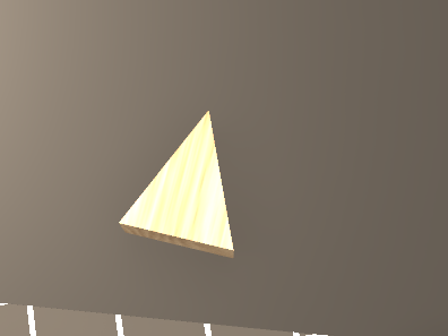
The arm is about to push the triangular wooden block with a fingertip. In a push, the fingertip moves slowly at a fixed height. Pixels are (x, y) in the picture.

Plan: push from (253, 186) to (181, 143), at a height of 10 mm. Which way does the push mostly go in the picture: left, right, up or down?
left

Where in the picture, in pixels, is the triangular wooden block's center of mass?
(188, 199)

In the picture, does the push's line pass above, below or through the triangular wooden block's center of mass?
Above it

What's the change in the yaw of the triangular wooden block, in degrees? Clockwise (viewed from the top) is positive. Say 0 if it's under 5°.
-33
